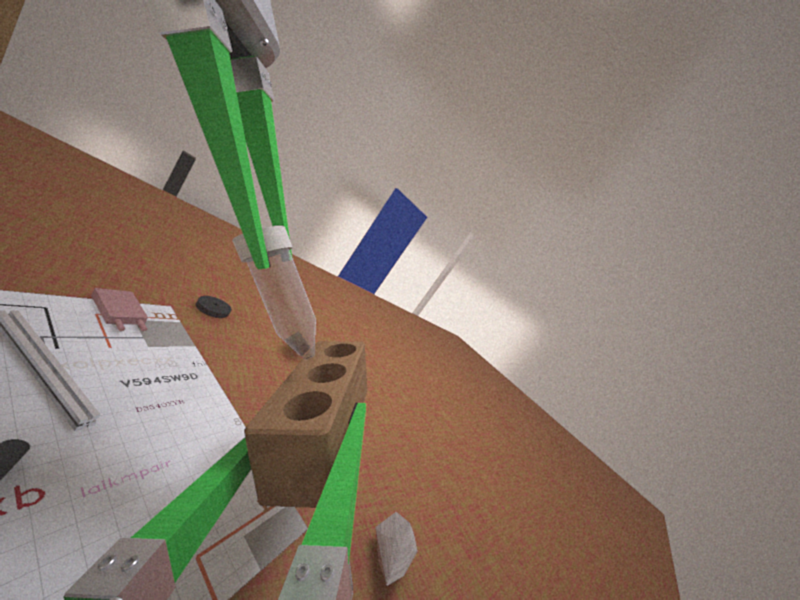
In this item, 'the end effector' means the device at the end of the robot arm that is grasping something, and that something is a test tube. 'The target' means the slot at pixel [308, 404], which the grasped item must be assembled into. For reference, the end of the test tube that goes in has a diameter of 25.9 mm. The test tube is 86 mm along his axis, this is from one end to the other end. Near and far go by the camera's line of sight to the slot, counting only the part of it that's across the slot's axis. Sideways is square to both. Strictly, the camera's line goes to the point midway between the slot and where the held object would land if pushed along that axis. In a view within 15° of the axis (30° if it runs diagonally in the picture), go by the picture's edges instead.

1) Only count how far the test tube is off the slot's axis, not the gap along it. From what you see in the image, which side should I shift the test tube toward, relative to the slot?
The left
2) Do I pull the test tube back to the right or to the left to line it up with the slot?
left
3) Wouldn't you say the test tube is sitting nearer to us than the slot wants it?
No
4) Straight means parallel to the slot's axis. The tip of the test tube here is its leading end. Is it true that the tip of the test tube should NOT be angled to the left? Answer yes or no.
no
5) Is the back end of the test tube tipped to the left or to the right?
left
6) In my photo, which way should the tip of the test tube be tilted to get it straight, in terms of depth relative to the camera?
Away from the camera
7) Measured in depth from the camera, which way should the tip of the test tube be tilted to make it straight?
Away from the camera
